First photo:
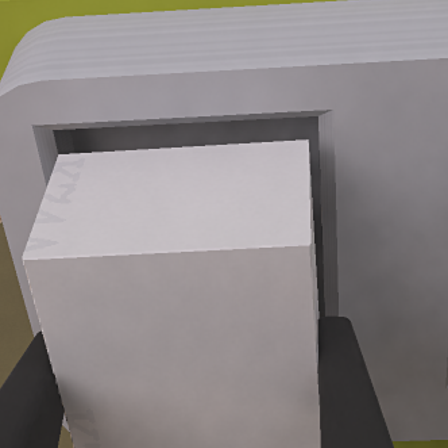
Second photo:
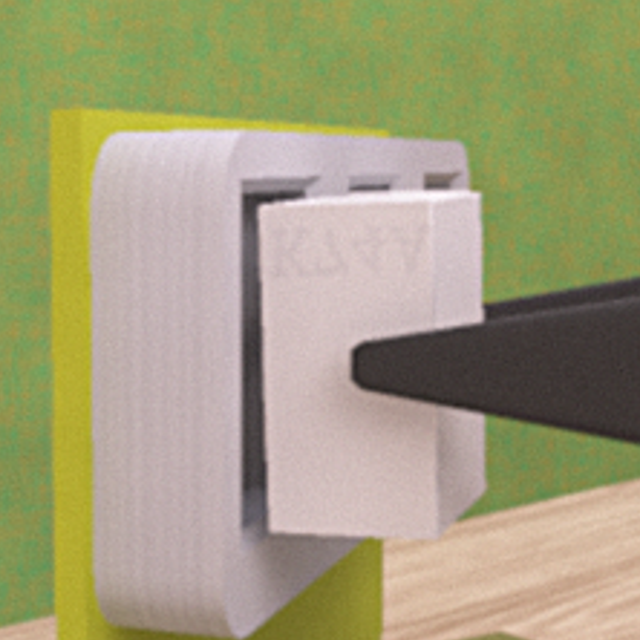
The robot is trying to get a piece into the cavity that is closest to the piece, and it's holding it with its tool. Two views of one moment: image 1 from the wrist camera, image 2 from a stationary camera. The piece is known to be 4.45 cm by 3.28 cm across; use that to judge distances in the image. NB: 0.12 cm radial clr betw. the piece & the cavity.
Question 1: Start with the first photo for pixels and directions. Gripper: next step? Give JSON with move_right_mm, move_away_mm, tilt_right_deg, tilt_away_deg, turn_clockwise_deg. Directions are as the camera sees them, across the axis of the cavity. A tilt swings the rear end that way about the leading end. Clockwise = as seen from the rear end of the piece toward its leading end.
{"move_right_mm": -0.2, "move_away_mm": -0.2, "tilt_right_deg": 1, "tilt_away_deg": 2, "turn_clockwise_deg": 1}
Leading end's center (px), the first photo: (202, 282)
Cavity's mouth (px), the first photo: (201, 272)
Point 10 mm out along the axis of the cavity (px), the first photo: (197, 317)
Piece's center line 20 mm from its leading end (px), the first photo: (191, 377)
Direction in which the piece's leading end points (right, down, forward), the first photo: [0.03, -0.61, 0.79]
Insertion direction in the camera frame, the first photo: [0.02, -0.64, 0.77]
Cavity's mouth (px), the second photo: (283, 354)
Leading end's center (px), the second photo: (298, 356)
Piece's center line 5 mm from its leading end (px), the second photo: (331, 356)
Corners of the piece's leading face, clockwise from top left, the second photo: (257, 205), (325, 197), (333, 485), (268, 531)
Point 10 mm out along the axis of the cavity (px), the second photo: (351, 356)
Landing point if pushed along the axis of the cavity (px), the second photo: (284, 355)
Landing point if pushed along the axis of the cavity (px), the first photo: (203, 273)
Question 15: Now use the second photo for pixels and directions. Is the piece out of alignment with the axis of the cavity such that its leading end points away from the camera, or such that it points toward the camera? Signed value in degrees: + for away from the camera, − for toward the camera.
1
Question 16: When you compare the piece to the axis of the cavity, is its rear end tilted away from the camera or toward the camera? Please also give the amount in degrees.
Toward, 1°
